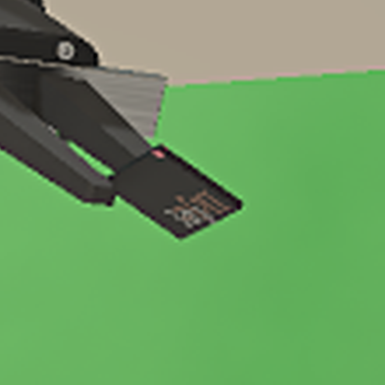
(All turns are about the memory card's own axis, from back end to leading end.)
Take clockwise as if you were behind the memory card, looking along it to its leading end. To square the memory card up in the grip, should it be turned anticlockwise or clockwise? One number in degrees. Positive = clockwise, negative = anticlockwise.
29
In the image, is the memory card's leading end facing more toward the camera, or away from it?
toward
